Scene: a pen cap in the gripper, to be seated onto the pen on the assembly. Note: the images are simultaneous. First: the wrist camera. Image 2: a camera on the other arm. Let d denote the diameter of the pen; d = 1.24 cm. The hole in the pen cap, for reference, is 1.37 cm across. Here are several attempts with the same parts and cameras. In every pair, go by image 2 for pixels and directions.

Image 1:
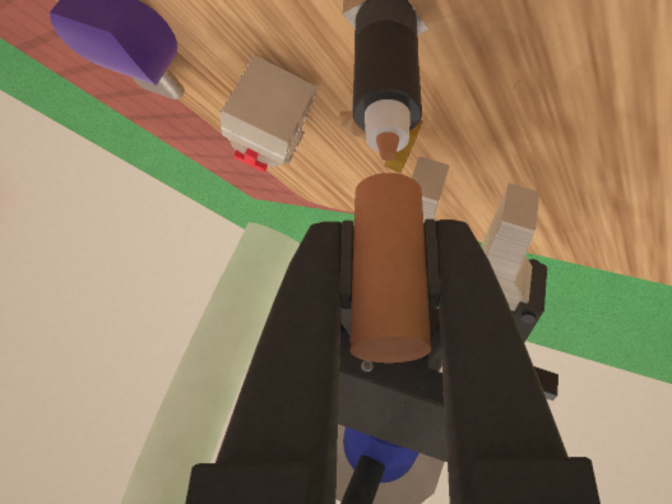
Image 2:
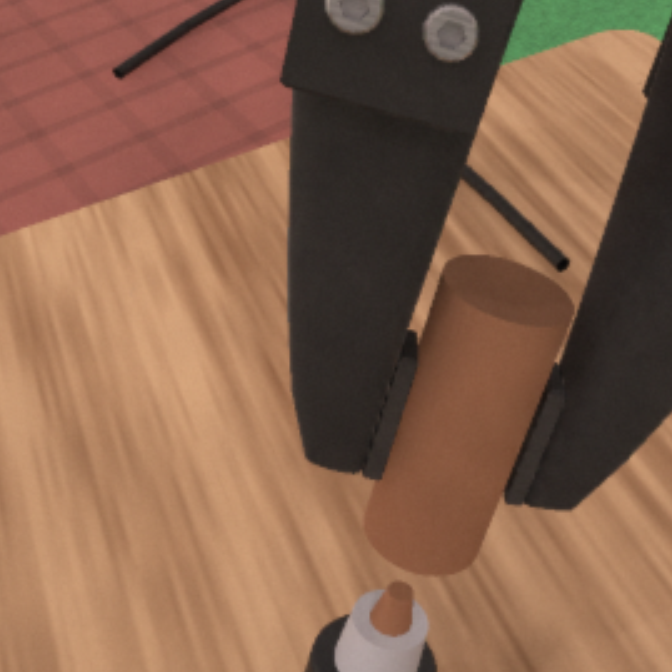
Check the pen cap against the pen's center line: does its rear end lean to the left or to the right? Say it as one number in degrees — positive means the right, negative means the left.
0
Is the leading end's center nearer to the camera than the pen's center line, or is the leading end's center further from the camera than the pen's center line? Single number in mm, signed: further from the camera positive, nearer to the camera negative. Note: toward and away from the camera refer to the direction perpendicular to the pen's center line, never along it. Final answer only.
0.0
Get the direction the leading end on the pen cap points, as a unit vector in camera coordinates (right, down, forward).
[-0.30, 0.84, 0.44]

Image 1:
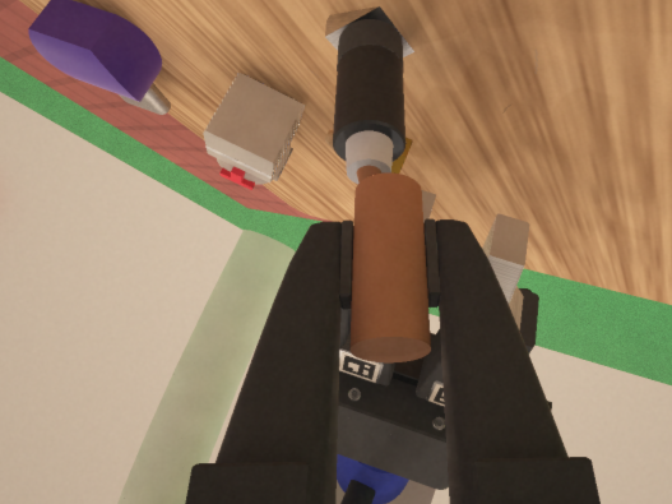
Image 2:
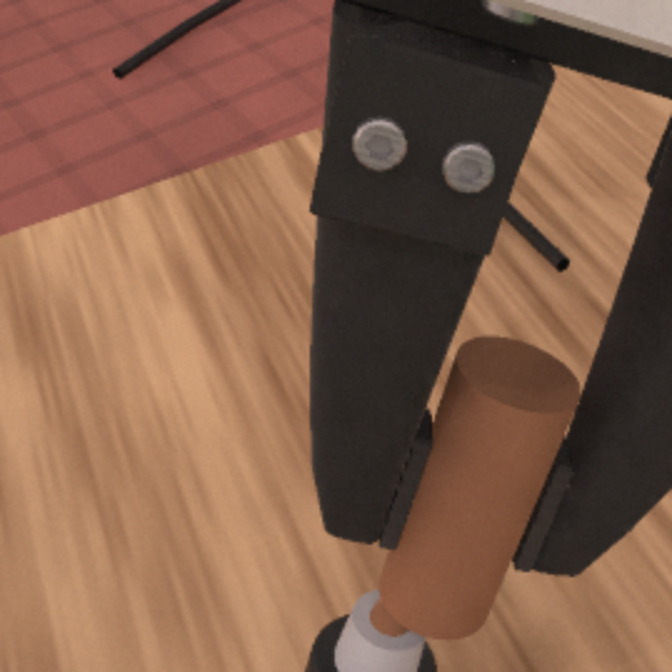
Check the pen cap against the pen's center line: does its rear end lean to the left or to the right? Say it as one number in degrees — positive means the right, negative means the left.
0
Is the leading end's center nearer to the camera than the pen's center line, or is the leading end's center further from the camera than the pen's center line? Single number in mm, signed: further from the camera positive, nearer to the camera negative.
1.3
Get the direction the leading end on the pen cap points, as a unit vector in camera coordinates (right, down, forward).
[-0.30, 0.84, 0.44]

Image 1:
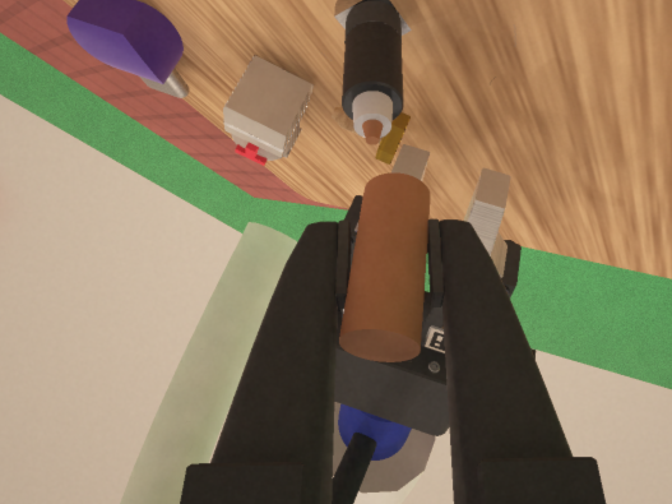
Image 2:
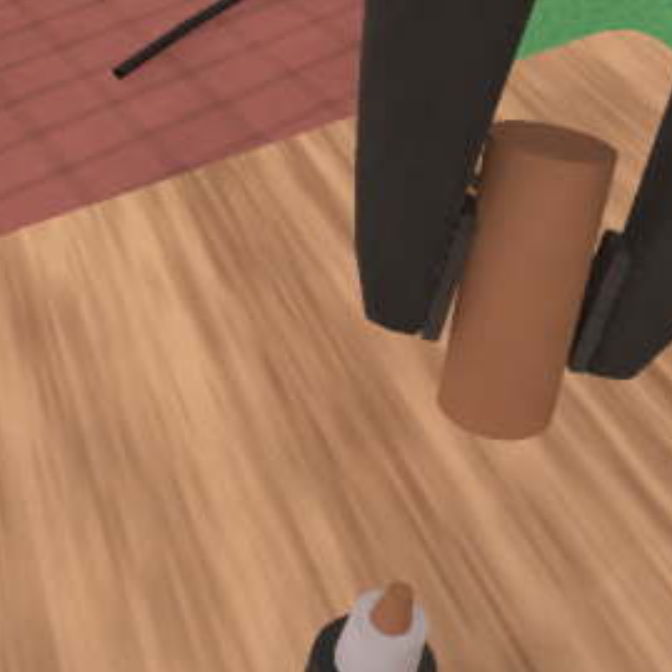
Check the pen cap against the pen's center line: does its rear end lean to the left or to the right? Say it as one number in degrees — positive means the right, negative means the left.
-7
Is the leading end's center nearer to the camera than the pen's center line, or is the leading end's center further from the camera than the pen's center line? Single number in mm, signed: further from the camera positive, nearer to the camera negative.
11.8
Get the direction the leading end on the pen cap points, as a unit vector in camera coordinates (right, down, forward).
[-0.19, 0.89, 0.42]
